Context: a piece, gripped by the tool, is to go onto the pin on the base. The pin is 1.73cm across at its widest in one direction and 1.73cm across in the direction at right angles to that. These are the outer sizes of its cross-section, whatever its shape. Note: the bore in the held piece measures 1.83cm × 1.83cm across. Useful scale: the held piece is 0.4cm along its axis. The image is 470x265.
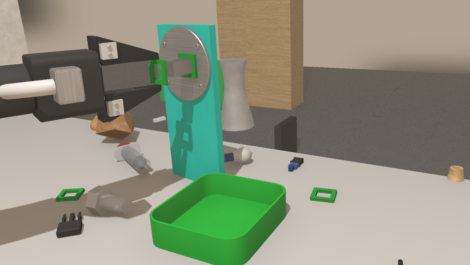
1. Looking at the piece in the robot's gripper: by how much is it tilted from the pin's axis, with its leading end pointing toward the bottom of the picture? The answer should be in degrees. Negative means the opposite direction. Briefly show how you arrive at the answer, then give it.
Leading end at (159, 71)
10 mm back along its center line: (152, 72)
If it were straight, that would be at (152, 72)
The difference has a component of 0.3 px toward the top of the picture
At about 0.88 px/mm, that's 0.3 / 0.88 = 0.3 mm
Its tail end leans asin(0.3 / 10) = 2° that way, so its leading end points toward the bottom of the picture
Final answer: 2
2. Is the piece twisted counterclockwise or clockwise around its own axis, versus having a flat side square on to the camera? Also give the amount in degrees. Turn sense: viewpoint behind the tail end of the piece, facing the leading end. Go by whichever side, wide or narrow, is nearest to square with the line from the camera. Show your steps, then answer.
Across its leading end, its midline runs from (158, 58) to (160, 83)
Square to the camera, that would run from (157, 58) to (162, 83)
So it's rolled about 11° clockwise
Final answer: clockwise, 11°
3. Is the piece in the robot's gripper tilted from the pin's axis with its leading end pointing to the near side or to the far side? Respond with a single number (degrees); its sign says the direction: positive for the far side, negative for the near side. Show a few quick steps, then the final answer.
Leading end at (159, 71)
10 mm back along its center line: (152, 72)
If it were straight, that would be at (152, 72)
The difference has a component of 0.1 px to the far side
At about 0.52 px/mm, that's 0.1 / 0.52 = 0.2 mm
Its tail end leans asin(0.2 / 10) = 1° that way, so its leading end points to the near side
Final answer: -1
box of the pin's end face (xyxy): [163, 61, 174, 77]
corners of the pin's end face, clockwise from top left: (163, 61), (172, 62), (174, 77), (164, 76)
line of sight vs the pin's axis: 52°
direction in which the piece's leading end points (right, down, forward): [0.68, -0.24, 0.69]
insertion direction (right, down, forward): [0.66, -0.28, 0.70]
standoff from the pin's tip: 12.4 mm
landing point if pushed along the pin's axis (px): (167, 69)
